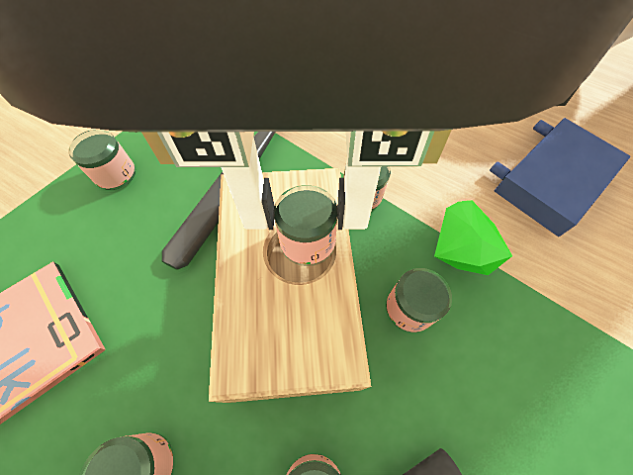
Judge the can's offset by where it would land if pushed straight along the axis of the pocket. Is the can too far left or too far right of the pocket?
right

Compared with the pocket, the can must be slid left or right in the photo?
Left

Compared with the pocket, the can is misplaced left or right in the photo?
Right

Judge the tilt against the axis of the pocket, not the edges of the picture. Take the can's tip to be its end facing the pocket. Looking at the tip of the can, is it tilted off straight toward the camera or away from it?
Toward

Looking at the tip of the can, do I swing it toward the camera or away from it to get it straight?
Away

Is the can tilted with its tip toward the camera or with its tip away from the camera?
It's tilted 3° with its tip toward the camera.

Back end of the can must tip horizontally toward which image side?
Right

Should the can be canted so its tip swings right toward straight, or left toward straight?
Left

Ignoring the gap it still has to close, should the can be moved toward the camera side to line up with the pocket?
Yes
